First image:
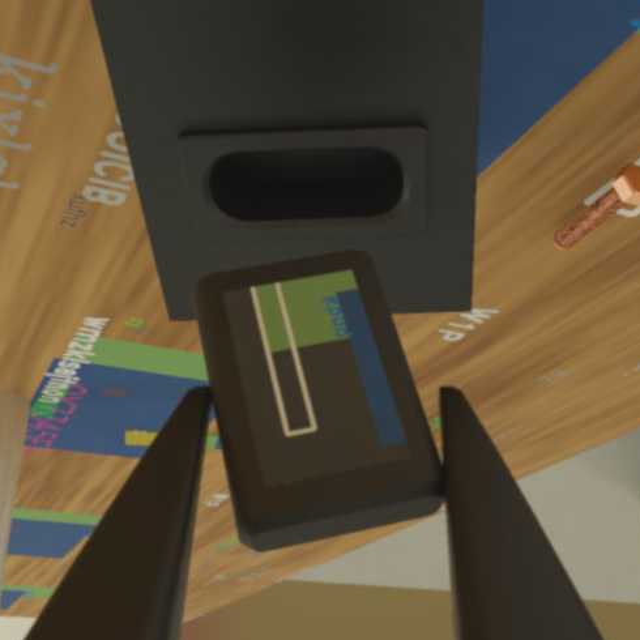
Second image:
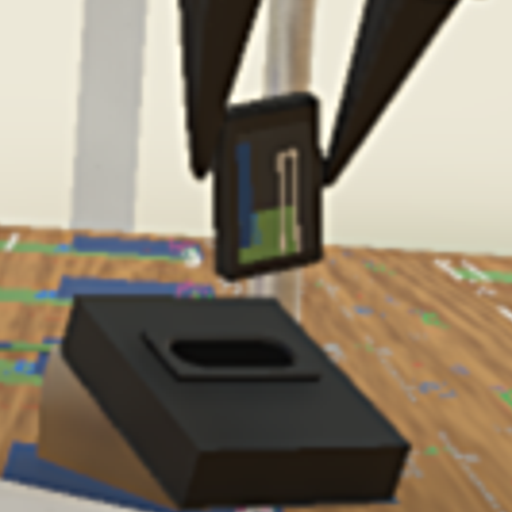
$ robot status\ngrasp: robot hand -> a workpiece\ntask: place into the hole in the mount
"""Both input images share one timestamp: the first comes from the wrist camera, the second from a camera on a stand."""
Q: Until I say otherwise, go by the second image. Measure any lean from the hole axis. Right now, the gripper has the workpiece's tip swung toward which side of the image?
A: Right
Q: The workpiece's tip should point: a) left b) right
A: a
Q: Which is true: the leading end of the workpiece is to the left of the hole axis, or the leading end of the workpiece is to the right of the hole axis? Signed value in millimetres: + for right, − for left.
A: 2.6
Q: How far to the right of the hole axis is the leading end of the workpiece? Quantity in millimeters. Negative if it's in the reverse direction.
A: 2.6
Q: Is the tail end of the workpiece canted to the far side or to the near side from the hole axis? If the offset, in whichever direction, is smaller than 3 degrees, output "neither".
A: neither
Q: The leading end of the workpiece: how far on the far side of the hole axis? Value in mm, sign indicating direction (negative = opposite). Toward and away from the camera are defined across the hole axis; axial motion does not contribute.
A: 0.6
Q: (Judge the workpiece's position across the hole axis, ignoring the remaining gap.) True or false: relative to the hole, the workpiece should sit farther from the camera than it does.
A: False
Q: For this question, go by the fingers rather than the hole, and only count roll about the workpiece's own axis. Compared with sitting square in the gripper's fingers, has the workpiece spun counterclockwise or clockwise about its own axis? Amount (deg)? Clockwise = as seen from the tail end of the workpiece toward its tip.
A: 1 degree clockwise
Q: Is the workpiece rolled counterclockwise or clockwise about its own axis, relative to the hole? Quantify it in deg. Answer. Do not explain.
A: 3 degrees clockwise
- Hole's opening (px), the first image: (306, 189)
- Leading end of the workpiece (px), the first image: (282, 274)
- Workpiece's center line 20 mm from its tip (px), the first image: (311, 384)
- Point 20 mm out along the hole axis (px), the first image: (300, 267)
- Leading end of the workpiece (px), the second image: (269, 269)
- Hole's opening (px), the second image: (232, 351)
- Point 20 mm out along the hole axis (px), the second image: (255, 277)
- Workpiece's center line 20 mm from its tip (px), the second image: (267, 189)
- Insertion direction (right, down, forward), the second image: [-0.23, 0.88, 0.42]
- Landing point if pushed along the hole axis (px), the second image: (243, 353)
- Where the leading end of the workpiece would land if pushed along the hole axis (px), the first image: (290, 184)
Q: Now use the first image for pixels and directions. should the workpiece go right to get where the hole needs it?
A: yes
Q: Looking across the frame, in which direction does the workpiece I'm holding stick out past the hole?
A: To the left.
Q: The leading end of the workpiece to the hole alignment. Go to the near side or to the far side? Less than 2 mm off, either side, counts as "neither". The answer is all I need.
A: neither
